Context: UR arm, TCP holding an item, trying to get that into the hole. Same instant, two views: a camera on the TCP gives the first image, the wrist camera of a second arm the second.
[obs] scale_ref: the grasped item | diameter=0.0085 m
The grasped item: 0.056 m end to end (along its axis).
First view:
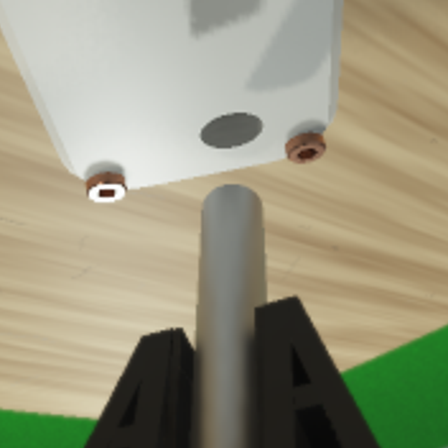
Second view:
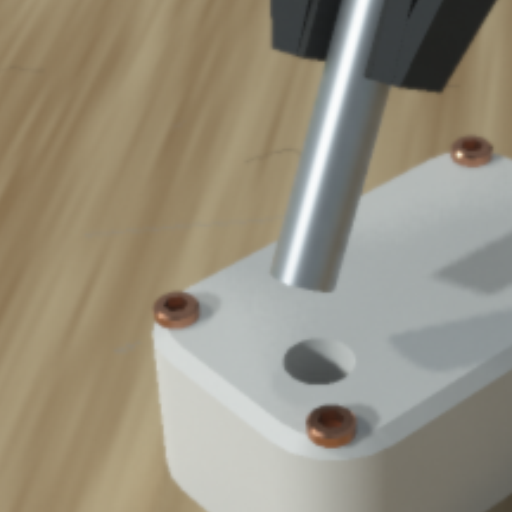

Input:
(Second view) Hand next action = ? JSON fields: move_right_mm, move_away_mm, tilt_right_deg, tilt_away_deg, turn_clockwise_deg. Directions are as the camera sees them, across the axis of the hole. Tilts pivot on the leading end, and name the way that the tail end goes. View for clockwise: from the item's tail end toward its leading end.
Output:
{"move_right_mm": 1.8, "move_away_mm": -1.3, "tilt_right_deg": -17, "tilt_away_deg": -25, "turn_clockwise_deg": 0}

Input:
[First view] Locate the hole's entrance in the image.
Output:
(231, 131)

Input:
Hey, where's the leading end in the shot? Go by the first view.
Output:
(232, 209)

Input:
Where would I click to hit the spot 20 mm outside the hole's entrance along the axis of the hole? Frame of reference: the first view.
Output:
(258, 256)

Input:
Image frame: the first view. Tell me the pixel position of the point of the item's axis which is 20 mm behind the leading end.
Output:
(232, 304)

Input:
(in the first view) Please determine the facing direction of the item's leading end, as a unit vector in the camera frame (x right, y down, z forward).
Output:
[0.00, -0.49, 0.87]

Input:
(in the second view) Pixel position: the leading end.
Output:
(302, 281)

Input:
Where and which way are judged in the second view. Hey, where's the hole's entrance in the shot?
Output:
(319, 361)

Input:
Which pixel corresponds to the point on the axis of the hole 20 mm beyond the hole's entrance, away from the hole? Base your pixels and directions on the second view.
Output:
(315, 236)

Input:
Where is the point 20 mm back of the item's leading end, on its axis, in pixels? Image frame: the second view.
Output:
(343, 127)

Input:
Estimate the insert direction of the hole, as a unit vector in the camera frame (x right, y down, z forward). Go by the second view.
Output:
[0.05, 0.79, 0.61]

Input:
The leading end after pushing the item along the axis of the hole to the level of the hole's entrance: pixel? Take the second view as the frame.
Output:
(304, 355)

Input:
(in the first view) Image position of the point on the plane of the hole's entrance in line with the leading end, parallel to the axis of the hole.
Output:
(217, 136)

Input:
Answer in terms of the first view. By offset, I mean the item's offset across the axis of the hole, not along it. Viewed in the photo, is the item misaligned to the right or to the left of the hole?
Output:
Left

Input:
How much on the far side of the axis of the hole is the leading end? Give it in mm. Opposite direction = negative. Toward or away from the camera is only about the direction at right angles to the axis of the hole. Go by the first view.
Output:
0.5

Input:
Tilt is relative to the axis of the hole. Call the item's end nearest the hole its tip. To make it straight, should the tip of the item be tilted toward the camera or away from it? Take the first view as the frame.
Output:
The tip should be tilted 29° toward the camera.

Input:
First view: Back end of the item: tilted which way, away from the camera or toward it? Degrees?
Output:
Toward the camera, 29°
